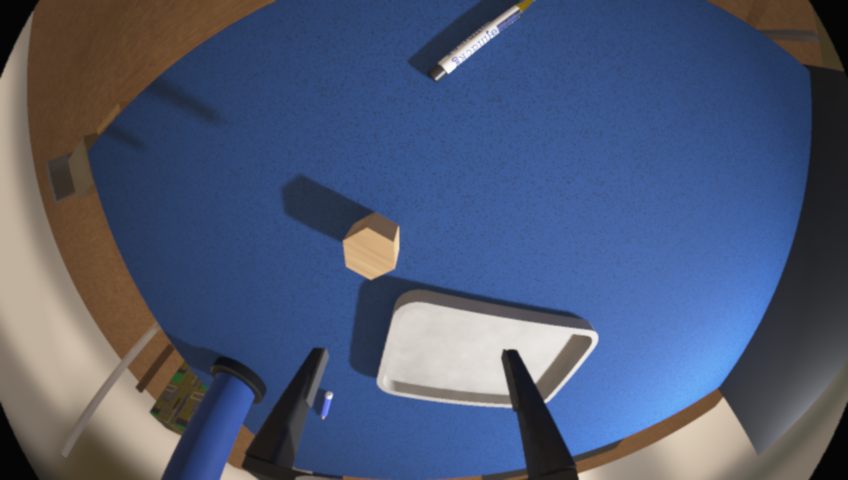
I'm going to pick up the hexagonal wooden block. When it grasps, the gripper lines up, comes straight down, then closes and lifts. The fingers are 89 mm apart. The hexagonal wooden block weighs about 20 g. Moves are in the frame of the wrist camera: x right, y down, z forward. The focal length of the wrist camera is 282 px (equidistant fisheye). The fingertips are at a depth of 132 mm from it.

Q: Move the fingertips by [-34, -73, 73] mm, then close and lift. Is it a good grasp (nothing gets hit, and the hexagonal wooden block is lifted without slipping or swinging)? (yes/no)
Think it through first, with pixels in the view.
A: Open fingertips: [314, 221] and [430, 218]
Their height above the table: 8 mm
Way in: clear.
The fingers overlap it by 23 mm from their tips.
They meet a corner or a slope.
That's too steep for friction to hold.
Answer: no
